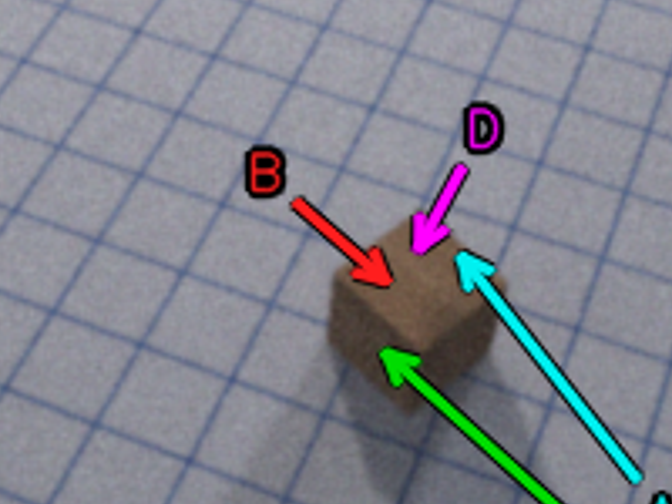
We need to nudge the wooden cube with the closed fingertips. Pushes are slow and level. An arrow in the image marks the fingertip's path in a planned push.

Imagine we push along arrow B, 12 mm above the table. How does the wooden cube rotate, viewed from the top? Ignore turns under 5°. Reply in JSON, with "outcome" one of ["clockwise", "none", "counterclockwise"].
{"outcome": "none"}
